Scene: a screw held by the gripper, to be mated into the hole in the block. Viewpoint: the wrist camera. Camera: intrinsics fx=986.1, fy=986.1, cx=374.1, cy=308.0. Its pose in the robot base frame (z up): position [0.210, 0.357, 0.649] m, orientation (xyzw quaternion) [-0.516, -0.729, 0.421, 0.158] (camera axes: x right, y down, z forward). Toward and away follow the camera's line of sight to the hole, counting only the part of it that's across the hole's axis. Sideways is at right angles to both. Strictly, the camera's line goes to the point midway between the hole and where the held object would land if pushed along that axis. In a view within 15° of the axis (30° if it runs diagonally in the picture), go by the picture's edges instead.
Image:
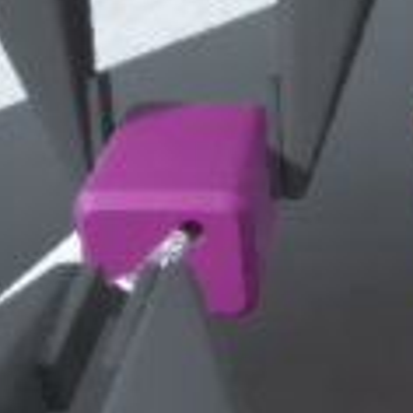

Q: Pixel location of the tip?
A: (179, 240)
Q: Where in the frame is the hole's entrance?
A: (192, 231)
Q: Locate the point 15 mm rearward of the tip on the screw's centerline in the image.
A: (145, 275)
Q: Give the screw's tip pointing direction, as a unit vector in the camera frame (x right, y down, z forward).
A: [0.11, -0.36, 0.92]
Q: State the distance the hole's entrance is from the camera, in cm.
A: 15.1 cm
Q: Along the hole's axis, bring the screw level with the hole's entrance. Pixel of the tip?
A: (188, 214)
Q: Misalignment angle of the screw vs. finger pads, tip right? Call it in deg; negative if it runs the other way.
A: 5
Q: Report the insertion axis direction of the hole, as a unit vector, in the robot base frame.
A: [-0.91, -0.42, -0.05]
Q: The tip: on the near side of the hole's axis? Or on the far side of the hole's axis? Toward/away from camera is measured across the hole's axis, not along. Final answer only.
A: near side
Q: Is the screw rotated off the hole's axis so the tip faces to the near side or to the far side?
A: far side
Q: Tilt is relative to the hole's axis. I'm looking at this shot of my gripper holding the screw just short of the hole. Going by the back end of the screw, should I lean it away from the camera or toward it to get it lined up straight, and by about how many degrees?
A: Away from the camera, 10°
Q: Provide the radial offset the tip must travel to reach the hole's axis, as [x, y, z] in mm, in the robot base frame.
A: [0.3, -0.3, -2.9]
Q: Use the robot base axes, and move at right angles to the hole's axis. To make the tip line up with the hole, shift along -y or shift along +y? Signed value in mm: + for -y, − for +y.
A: 0.3
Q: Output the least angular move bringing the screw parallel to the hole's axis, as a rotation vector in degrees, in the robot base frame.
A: [-6, 13, 3]
